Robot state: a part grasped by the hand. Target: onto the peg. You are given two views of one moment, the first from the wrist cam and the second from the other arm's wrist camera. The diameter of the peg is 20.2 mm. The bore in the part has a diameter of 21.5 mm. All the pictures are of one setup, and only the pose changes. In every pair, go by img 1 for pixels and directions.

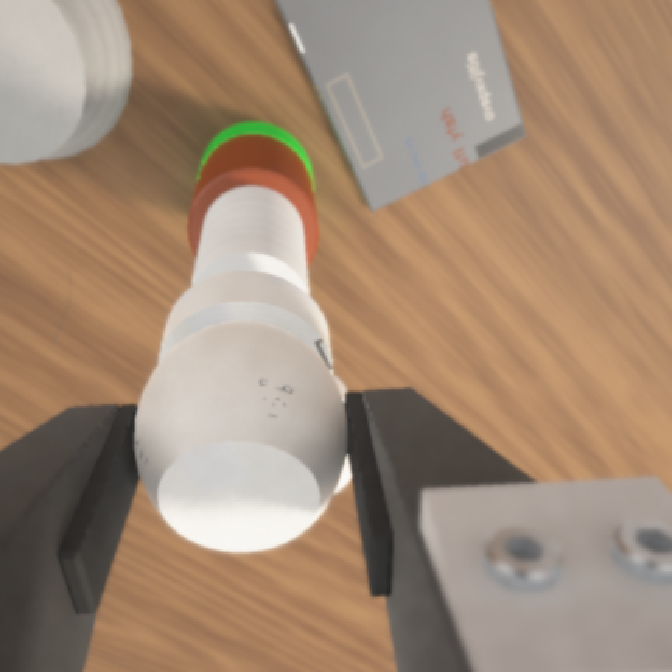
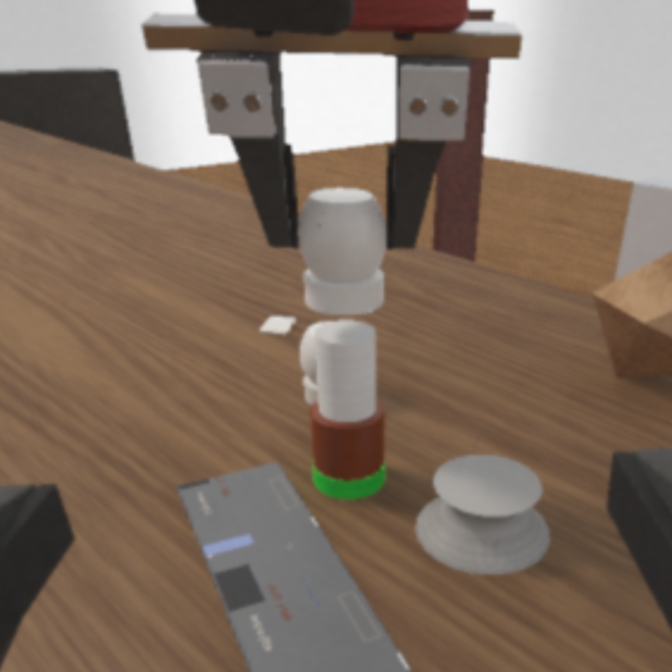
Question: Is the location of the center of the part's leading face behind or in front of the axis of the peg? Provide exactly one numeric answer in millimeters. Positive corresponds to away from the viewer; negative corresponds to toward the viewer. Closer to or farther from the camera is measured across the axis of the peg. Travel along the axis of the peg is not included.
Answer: 0
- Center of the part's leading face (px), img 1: (247, 343)
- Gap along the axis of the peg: 10 mm

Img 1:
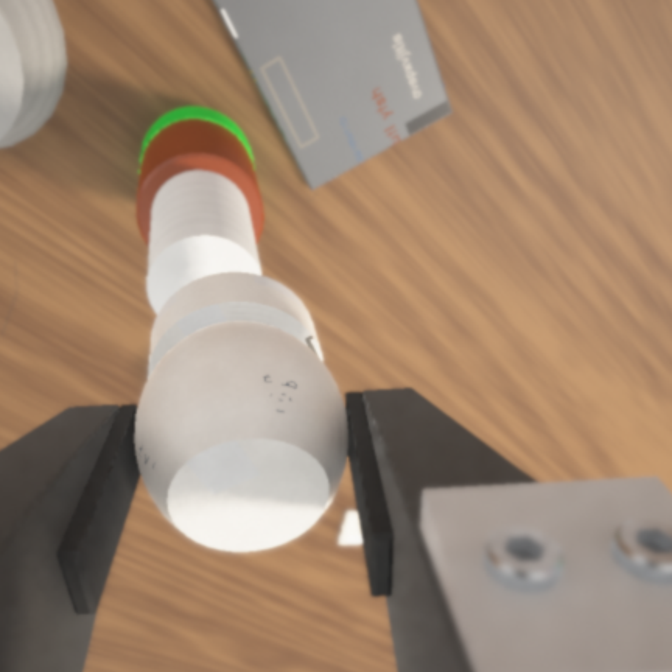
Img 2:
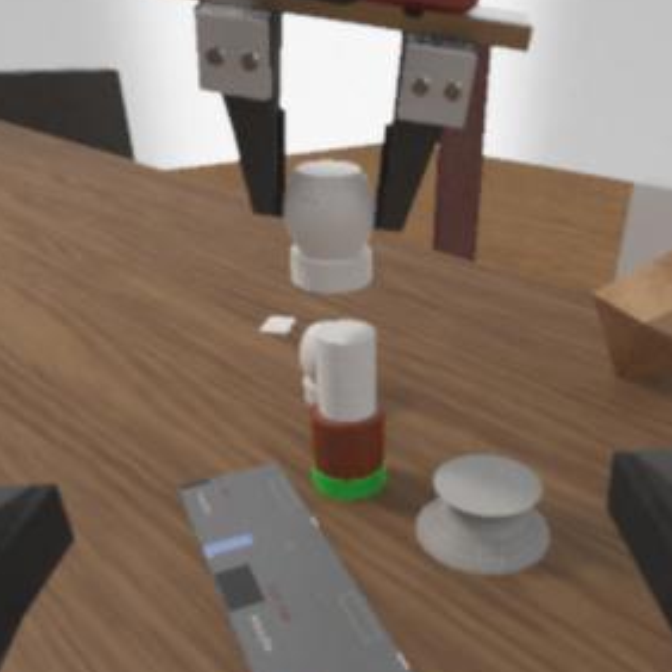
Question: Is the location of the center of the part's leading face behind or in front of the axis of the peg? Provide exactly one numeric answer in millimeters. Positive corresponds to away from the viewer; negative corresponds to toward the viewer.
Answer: -1
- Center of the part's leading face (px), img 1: (234, 344)
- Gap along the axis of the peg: 18 mm
